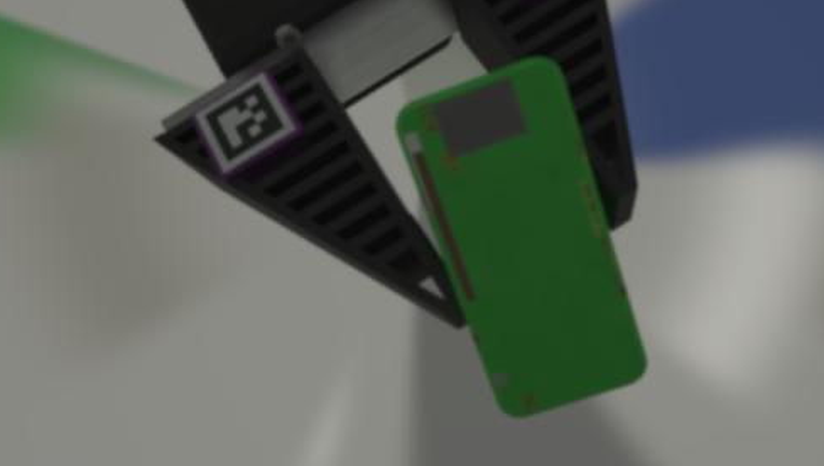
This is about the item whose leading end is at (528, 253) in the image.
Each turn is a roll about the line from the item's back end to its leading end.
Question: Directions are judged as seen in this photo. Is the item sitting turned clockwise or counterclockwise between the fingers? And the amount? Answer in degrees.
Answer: clockwise, 12°

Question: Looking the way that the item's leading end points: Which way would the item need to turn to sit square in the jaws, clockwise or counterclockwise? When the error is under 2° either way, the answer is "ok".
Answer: clockwise
